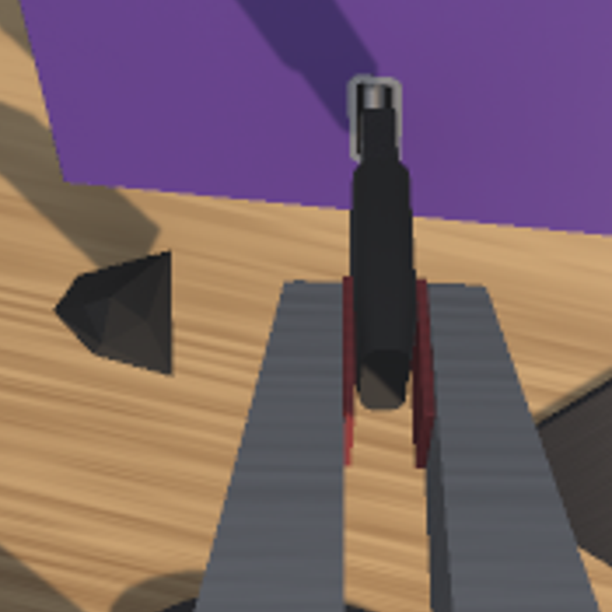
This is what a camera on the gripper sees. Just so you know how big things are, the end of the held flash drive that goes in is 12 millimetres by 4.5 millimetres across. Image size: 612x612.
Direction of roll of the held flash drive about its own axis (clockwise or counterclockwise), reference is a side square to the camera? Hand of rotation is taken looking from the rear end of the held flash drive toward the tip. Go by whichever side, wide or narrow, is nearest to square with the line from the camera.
clockwise

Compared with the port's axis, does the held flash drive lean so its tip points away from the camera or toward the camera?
toward

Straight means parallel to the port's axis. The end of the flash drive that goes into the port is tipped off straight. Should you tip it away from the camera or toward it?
away

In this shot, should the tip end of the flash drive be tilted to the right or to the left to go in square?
It should be tilted to the right.

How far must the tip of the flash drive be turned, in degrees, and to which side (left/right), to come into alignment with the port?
10 degrees, right

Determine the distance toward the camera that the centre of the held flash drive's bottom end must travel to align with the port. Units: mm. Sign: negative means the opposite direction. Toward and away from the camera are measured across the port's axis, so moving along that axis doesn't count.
0.3

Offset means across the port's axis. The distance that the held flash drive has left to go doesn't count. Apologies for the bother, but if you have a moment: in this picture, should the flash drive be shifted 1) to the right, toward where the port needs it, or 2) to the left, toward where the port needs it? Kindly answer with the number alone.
2

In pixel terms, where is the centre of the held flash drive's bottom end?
[377, 141]

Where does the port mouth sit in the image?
[375, 121]

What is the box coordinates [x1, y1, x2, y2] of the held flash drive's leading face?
[358, 107, 396, 173]

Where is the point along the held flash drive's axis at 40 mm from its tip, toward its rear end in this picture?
[384, 367]

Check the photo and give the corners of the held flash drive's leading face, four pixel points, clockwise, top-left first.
[363, 107], [396, 108], [390, 173], [358, 172]

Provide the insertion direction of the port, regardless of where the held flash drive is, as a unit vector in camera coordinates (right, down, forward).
[0.17, -0.73, 0.66]

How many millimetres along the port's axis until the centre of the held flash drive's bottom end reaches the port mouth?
3.9 mm

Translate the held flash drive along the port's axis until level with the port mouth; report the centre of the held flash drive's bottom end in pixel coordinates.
[381, 125]
